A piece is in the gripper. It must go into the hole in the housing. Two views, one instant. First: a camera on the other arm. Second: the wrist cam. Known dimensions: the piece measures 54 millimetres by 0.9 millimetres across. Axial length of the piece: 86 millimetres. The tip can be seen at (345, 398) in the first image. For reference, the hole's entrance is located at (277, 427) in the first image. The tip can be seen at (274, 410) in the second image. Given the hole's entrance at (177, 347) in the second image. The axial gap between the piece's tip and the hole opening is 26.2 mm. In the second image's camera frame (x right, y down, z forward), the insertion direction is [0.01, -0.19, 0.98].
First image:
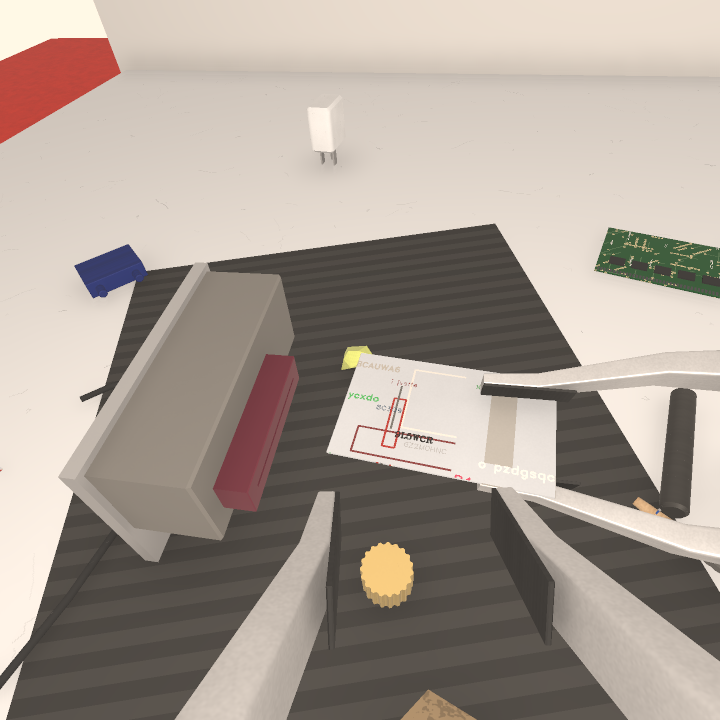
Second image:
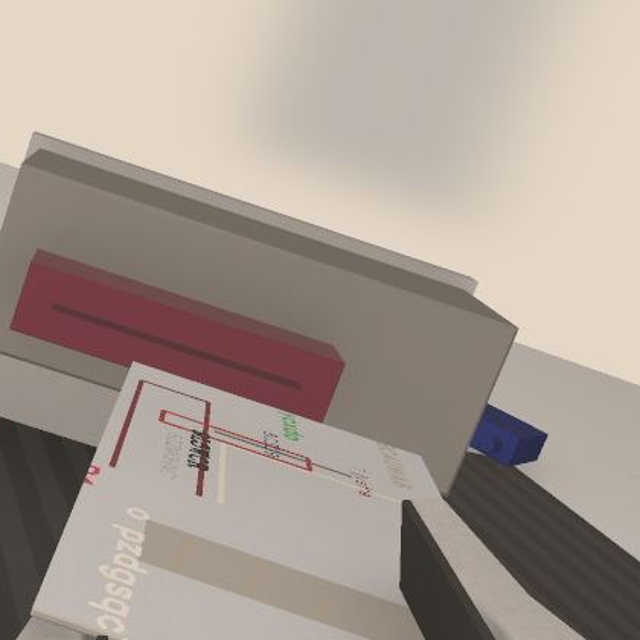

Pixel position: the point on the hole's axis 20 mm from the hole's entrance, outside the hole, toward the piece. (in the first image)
(323, 432)
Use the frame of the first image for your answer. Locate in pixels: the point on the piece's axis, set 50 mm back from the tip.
(462, 419)
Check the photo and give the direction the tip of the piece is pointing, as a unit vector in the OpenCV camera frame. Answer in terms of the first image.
[-0.96, -0.15, 0.24]
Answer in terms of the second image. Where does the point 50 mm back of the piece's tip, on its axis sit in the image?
(288, 533)
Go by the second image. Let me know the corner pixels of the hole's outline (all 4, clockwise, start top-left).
(56, 304), (299, 382), (296, 389), (54, 310)
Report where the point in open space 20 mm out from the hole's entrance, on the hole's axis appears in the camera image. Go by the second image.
(181, 378)
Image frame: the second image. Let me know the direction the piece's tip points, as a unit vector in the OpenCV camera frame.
[0.10, -0.16, 0.98]
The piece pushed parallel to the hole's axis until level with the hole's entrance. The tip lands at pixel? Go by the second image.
(257, 365)
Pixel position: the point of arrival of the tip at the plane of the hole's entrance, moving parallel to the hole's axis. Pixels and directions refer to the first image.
(286, 393)
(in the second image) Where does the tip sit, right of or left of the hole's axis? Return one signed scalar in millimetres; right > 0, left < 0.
+15
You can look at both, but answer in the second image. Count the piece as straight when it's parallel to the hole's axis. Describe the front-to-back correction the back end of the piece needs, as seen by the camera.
Leaning away from the camera
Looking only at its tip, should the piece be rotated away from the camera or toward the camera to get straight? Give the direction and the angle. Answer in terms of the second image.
Toward the camera, 3.4°
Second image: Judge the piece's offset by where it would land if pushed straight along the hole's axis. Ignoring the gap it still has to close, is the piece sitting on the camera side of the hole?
No
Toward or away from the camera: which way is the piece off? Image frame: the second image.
Away from the camera
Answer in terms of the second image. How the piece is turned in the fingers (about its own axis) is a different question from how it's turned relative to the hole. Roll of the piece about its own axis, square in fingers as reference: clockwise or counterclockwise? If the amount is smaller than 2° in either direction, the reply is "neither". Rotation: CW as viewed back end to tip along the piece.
Clockwise
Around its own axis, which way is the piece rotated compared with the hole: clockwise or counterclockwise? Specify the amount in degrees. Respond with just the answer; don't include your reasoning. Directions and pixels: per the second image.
Counterclockwise, 1.4°
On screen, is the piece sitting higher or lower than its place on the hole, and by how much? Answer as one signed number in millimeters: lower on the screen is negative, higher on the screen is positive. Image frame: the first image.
+15 mm
